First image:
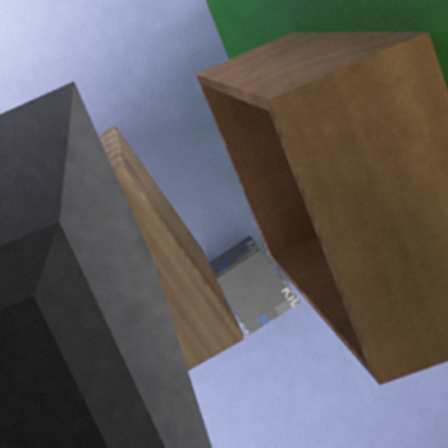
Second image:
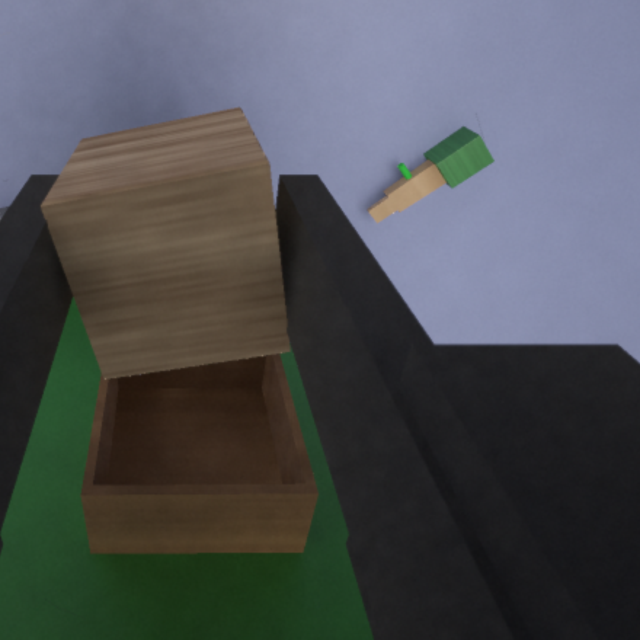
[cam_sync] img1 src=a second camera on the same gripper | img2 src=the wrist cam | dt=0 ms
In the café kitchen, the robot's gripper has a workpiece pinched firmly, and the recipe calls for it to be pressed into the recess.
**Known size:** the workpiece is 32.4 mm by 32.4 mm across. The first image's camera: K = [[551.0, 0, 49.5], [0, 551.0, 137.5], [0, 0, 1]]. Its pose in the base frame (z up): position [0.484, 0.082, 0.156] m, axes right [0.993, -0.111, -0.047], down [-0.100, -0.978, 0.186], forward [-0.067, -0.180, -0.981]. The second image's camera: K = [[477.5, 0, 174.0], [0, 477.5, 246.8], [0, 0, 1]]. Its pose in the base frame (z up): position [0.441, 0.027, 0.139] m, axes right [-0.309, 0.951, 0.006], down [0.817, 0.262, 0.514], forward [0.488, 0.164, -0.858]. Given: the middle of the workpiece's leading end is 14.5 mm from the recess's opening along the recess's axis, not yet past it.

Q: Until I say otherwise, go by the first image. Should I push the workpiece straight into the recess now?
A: Not yet. Swing the workpiece's back end 10 degrees toward the top of the picture and 6 degrees nearer to the camera, pivoting on its leading end. Move the workpiece 3.6 mm toward the bottom of the picture and 9.5 mm nearer to the camera. Then guide it straight in.
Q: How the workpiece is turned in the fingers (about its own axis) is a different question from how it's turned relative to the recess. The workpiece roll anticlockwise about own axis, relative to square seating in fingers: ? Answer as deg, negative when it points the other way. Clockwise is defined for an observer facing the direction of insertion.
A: 0
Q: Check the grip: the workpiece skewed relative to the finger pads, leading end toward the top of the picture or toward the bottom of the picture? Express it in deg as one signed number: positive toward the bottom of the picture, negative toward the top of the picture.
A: -11
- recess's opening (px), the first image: (270, 200)
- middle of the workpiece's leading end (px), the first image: (170, 216)
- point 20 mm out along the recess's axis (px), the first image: (148, 248)
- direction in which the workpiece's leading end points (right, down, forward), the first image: [0.81, -0.56, -0.18]
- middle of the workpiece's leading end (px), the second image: (193, 310)
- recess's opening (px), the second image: (194, 400)
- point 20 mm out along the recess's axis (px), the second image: (197, 322)
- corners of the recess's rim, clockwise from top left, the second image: (114, 340), (268, 339), (305, 483), (92, 485)
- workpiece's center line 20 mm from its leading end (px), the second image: (173, 223)
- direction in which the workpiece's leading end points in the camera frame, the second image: [0.20, 0.86, 0.47]
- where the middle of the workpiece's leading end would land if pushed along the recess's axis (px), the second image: (191, 363)
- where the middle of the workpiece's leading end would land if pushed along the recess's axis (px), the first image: (250, 183)
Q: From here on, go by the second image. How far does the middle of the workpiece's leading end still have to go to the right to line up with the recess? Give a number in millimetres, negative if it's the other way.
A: 0.9
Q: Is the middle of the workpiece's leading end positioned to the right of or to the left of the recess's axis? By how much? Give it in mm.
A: left, 0.9 mm
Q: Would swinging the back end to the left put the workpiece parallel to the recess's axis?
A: no
